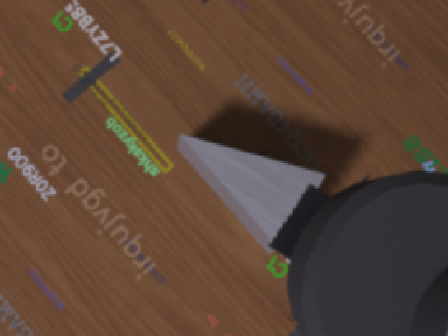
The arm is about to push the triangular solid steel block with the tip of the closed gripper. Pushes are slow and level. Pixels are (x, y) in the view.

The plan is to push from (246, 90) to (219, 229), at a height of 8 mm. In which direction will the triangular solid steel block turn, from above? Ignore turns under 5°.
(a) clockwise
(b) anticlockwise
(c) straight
b
